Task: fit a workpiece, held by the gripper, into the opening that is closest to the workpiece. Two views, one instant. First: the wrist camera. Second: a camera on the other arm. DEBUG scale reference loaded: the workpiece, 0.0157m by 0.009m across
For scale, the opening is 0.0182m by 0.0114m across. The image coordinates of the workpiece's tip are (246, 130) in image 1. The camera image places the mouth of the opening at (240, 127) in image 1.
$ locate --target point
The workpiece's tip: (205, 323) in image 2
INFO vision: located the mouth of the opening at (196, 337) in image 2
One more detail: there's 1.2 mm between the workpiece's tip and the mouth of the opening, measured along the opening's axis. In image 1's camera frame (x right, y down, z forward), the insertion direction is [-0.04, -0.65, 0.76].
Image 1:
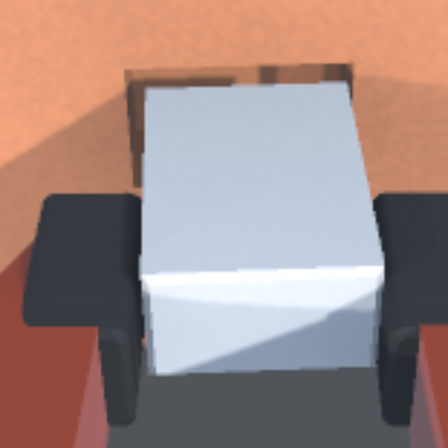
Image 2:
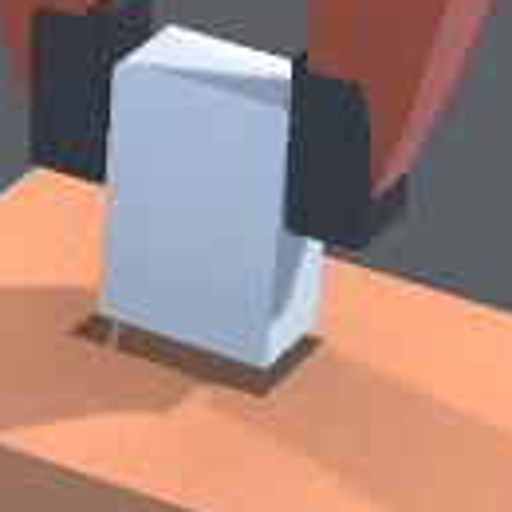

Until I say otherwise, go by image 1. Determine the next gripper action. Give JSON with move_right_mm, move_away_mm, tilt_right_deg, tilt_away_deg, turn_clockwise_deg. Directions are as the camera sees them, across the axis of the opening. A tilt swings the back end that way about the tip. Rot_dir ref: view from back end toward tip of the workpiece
{"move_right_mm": -0.5, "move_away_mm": 0.5, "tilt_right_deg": 0, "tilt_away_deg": 0, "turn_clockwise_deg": 0}
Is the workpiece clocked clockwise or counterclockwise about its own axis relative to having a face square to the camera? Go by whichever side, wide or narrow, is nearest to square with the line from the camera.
clockwise
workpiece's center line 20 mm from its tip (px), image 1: (260, 290)
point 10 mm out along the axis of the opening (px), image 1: (245, 199)
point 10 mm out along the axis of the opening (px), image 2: (204, 231)
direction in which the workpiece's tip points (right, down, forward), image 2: [-0.06, 0.87, 0.48]
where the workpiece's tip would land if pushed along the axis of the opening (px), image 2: (204, 336)
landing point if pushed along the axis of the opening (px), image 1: (245, 122)
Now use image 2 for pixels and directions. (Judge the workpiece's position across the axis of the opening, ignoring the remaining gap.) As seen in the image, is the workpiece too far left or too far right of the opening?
Too far right
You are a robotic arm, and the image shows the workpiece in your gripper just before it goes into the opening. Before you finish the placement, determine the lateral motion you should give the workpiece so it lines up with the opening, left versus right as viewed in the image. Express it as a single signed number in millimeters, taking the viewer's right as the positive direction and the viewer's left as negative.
-0.6 mm
